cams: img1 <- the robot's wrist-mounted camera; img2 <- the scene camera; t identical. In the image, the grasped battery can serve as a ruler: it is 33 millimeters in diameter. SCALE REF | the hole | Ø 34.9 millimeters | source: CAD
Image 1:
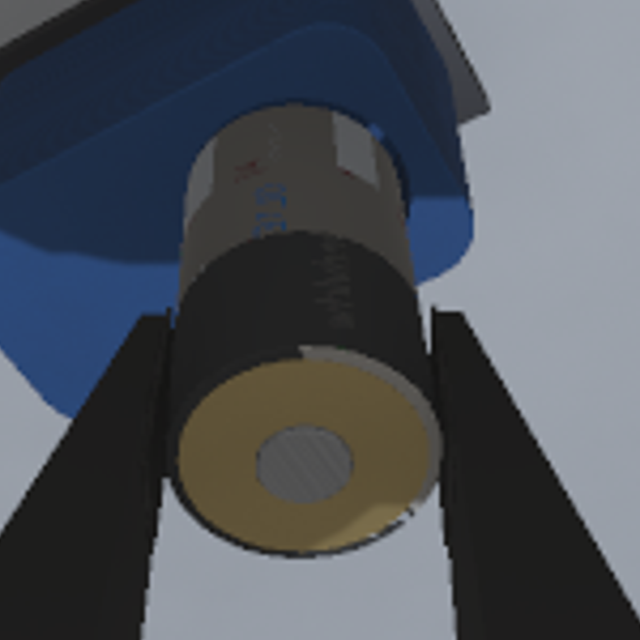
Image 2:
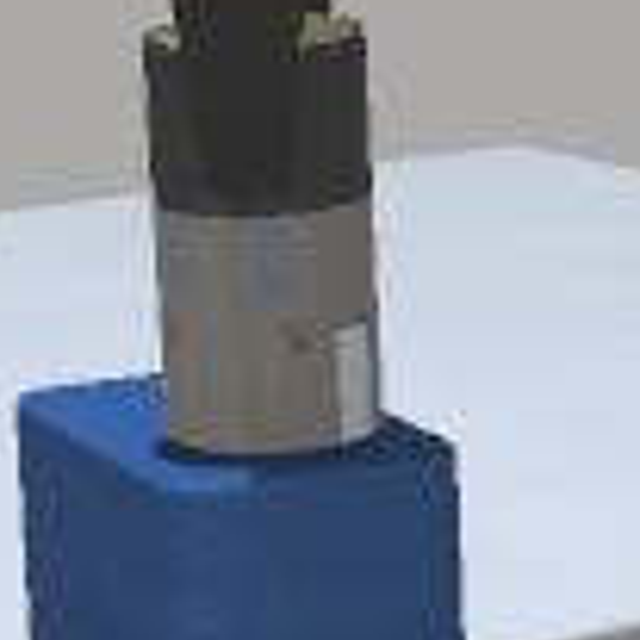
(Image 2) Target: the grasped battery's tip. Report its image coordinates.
(274, 426)

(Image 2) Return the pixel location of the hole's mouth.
(266, 443)

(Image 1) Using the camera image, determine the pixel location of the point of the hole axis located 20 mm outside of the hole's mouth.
(296, 270)

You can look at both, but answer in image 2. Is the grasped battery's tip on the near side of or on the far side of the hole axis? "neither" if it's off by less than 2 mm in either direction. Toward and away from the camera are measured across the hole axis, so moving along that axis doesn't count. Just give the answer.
neither

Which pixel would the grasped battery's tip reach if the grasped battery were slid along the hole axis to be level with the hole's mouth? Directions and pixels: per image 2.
(275, 442)

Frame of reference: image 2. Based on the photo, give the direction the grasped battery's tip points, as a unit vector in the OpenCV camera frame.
[0.07, 0.98, 0.20]

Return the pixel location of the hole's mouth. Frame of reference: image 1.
(299, 200)

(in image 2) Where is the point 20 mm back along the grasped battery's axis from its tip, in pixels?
(267, 298)

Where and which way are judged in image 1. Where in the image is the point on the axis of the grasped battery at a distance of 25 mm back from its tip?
(297, 291)

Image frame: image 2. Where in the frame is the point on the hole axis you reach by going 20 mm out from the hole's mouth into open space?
(260, 314)

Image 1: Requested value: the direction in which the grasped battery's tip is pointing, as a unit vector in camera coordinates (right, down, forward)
[-0.02, -0.59, 0.81]

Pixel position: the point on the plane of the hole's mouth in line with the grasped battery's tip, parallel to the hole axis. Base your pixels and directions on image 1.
(293, 193)

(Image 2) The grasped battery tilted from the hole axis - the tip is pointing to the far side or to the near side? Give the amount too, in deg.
far side, 2°

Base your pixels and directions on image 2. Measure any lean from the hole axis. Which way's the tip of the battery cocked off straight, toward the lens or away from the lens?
Away

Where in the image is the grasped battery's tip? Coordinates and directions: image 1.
(293, 201)
